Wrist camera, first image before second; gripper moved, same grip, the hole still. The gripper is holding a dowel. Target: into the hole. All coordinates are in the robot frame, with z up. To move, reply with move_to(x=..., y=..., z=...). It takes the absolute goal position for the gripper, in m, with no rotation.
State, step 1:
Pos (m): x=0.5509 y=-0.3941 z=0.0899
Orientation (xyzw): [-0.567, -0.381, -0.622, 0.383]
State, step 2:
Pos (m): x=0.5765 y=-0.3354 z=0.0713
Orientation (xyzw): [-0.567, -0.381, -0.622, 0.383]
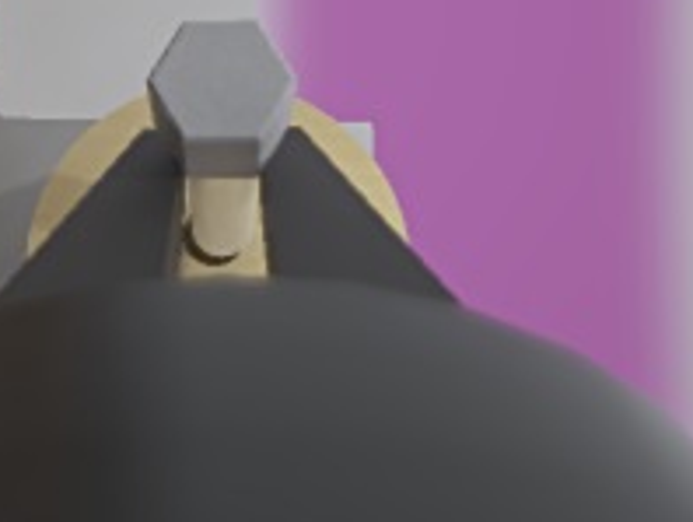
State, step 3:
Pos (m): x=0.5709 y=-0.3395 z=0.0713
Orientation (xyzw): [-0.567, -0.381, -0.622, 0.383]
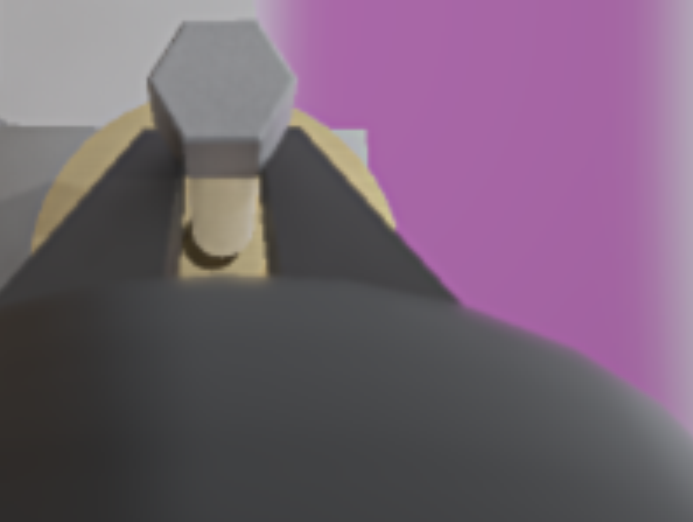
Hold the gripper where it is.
move_to(x=0.5709, y=-0.3395, z=0.0713)
